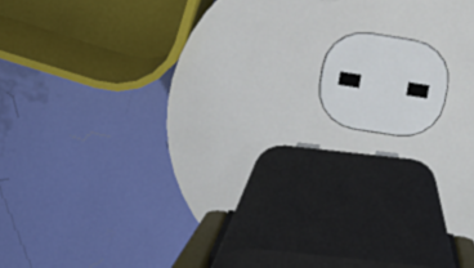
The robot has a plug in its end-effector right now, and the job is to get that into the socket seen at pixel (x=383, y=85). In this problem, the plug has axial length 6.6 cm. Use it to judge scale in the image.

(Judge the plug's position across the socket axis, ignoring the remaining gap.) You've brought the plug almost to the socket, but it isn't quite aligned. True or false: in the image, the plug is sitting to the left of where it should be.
True
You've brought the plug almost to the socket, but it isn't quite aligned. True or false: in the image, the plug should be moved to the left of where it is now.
False
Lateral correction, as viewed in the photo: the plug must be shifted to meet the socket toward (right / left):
Right
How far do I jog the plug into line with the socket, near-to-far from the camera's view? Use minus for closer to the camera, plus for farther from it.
-11 mm
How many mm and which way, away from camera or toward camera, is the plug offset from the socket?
11 mm away from the camera.
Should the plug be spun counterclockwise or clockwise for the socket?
Clockwise
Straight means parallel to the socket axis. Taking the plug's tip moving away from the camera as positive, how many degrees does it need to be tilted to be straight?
-2°
